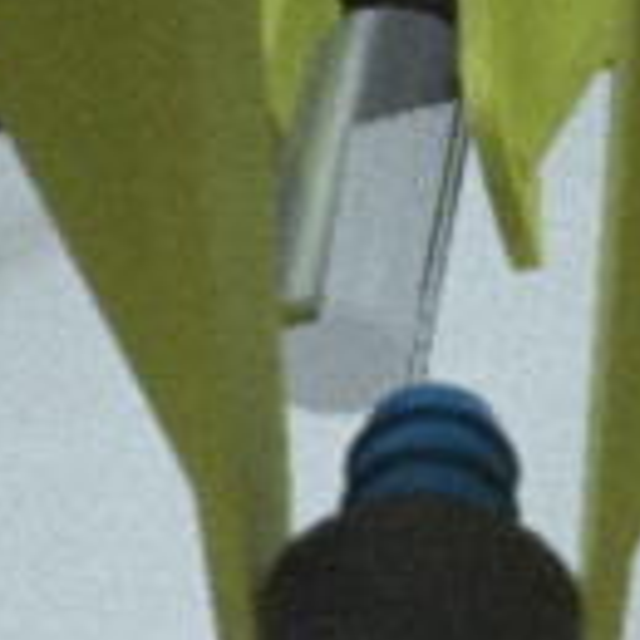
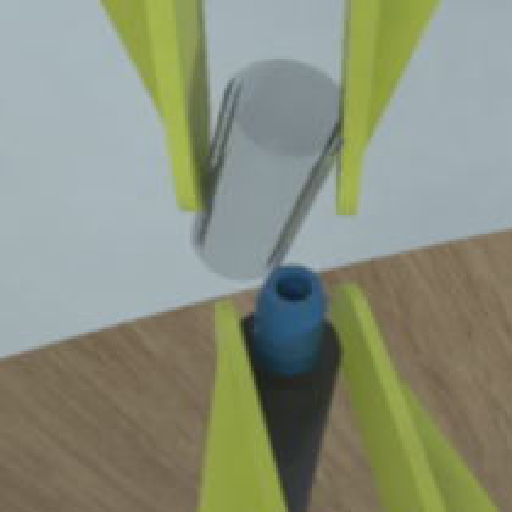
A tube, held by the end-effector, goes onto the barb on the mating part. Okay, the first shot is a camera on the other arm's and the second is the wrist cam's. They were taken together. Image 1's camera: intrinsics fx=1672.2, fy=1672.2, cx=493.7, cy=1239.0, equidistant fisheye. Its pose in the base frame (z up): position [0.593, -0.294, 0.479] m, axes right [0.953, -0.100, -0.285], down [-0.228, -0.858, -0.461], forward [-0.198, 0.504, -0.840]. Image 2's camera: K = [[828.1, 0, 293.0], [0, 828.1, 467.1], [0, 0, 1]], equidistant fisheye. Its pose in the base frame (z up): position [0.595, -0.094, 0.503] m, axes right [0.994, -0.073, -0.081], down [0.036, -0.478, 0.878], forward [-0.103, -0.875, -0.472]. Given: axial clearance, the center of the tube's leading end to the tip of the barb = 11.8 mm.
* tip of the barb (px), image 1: (434, 435)

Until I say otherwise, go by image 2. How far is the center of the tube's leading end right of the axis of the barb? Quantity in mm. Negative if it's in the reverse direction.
-8.6

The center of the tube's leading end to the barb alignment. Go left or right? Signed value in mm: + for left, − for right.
-8.6
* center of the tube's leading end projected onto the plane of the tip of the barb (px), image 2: (239, 283)

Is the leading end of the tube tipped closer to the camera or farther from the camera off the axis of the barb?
farther

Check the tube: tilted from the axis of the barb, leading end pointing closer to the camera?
no
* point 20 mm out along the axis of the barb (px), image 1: (446, 280)
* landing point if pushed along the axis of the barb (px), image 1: (314, 458)
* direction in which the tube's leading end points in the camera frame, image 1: [-0.12, 0.98, -0.15]

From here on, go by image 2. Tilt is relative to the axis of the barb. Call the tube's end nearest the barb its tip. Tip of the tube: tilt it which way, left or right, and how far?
9° to the right

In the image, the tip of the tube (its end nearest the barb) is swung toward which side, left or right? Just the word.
left
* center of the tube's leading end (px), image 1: (329, 362)
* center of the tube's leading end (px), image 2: (240, 236)
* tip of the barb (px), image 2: (293, 287)
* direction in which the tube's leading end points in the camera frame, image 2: [-0.21, 0.16, 0.96]
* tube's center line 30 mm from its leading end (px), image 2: (280, 128)
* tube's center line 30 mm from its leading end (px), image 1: (388, 99)

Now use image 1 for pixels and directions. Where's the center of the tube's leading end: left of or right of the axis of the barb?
left
